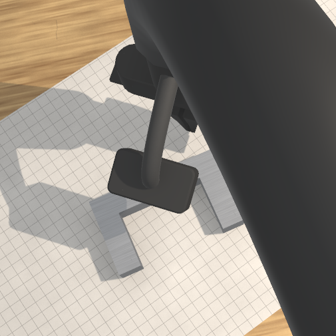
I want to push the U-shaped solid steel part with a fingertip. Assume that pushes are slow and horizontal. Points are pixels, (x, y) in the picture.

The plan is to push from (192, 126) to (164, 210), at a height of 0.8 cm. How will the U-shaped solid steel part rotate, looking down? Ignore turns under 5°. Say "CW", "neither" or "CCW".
CW
